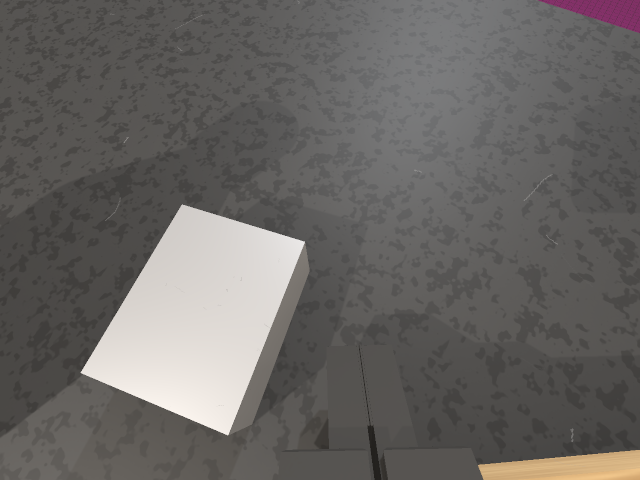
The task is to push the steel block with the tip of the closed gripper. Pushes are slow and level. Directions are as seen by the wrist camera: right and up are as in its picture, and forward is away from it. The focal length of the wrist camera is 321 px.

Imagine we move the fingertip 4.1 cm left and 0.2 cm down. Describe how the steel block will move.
It slides, and turns clockwise by about 25° (seen from above).
